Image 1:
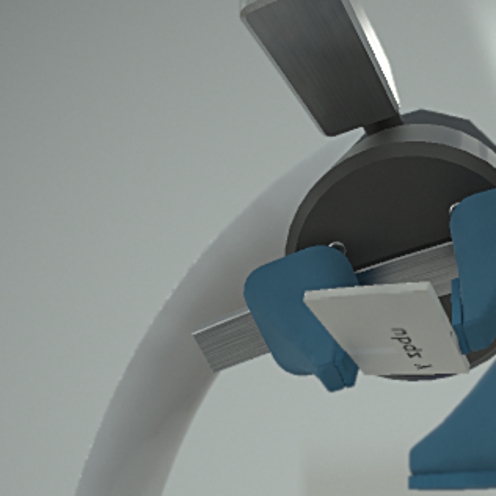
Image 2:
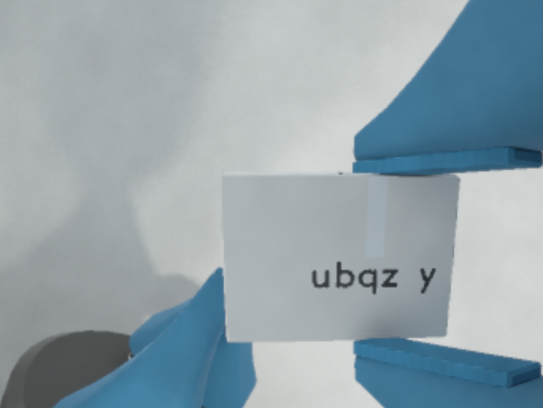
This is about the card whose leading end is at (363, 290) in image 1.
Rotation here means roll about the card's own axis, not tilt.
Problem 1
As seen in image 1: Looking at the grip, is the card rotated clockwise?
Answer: yes

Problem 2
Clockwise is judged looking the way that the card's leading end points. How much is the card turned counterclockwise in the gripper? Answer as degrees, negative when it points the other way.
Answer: +16.6
